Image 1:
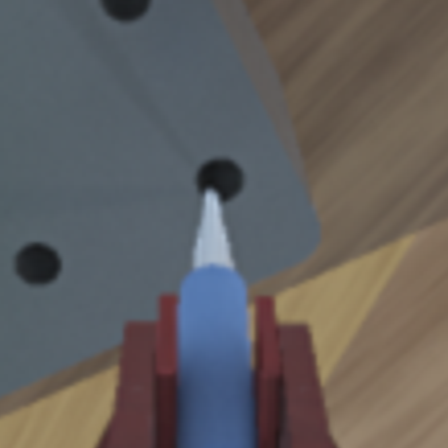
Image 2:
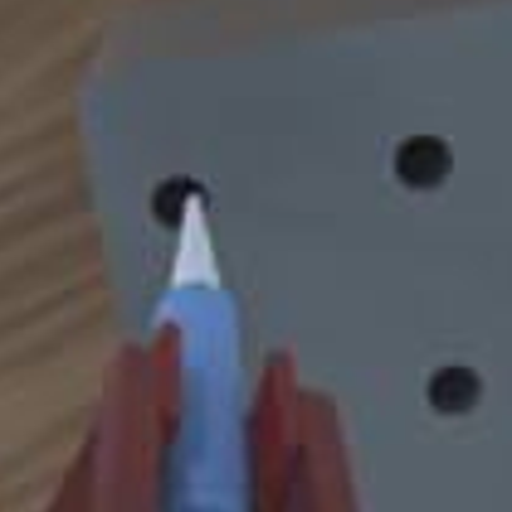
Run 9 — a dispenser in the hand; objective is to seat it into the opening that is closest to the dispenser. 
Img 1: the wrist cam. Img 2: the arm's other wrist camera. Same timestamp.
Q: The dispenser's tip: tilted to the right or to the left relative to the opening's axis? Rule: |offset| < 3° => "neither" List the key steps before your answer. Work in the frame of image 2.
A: Tip at (193, 200)
50 mm back along its center line: (197, 347)
If it were straight, that would be at (186, 308)
The difference has a component of 11.3 px to the right
At about 9.15 px/mm, that's 11.3 / 9.15 = 1.2 mm
Its tail end leans asin(1.2 / 50) = 1° that way, so its tip points to the left
=> neither
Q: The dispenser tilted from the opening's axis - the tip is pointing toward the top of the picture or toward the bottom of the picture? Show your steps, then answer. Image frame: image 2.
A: Tip at (193, 200)
50 mm back along its center line: (197, 347)
If it were straight, that would be at (186, 308)
The difference has a component of 39.5 px toward the bottom of the picture
At about 8.66 px/mm, that's 39.5 / 8.66 = 4.6 mm
Its tail end leans asin(4.6 / 50) = 5° that way, so its tip points toward the top of the picture
=> Up
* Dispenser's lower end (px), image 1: (211, 194)
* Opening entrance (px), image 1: (220, 180)
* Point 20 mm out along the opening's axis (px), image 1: (228, 233)
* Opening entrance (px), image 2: (180, 204)
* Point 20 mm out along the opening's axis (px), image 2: (176, 241)
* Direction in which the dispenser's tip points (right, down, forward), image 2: [-0.02, -0.45, 0.89]
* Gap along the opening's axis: 2.2 mm
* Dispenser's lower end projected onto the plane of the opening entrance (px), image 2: (194, 197)
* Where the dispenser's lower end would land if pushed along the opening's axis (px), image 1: (210, 188)
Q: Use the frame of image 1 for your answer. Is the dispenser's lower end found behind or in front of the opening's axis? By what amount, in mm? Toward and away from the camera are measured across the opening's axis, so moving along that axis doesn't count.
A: 1.2 mm behind
